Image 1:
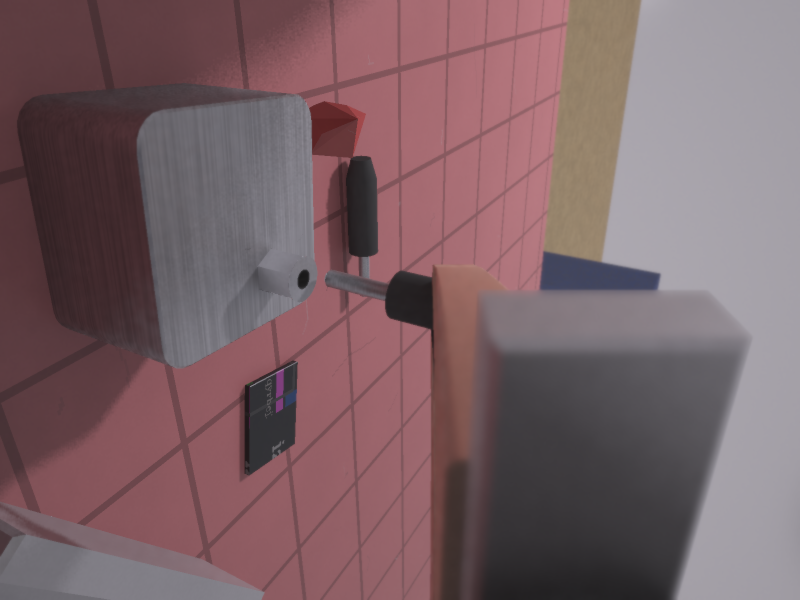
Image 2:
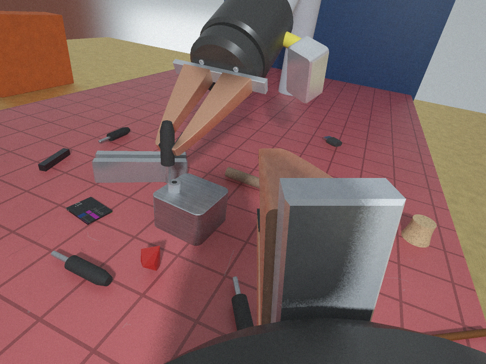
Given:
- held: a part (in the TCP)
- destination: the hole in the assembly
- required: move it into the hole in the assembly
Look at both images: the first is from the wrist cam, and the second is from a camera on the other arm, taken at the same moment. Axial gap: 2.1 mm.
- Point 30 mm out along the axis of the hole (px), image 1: (425, 310)
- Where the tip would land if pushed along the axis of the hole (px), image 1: (320, 275)

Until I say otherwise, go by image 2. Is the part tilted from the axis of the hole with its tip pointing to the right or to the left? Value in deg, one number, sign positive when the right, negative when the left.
0.0

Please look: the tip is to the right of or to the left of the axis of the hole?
Left

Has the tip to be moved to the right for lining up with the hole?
Yes
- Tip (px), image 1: (328, 277)
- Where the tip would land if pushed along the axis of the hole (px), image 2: (168, 184)

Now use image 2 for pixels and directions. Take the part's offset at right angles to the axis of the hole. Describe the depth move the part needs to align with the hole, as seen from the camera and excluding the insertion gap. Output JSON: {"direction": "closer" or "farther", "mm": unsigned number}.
{"direction": "farther", "mm": 4.1}
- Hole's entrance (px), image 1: (303, 279)
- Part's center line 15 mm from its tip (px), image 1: (385, 291)
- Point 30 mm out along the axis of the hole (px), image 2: (174, 149)
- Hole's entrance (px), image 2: (174, 182)
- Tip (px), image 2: (168, 182)
